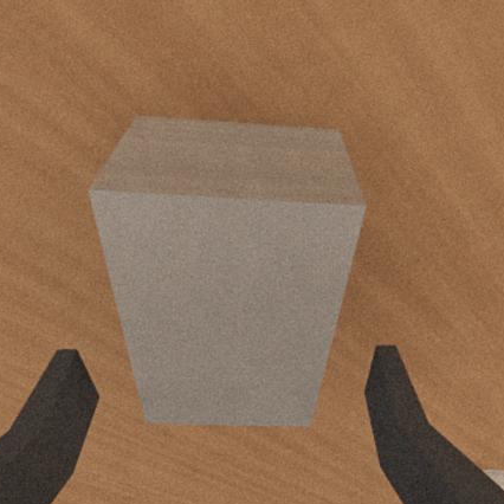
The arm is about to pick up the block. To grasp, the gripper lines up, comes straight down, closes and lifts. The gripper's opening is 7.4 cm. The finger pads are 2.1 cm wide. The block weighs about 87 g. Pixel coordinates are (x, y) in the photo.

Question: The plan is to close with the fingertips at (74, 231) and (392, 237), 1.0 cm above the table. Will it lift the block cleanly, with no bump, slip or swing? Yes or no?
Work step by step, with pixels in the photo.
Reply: Way in: clear.
The fingers overlap it by 2.2 cm from their tips.
Width at the pads: 4.4 cm
Once gripped, the pads press on it head-on.
Weight: about 87 g
Center of mass: (233, 289), 1.2 cm horizontally from the middle of where it's gripped
The pads can hold that.
Answer: Yes
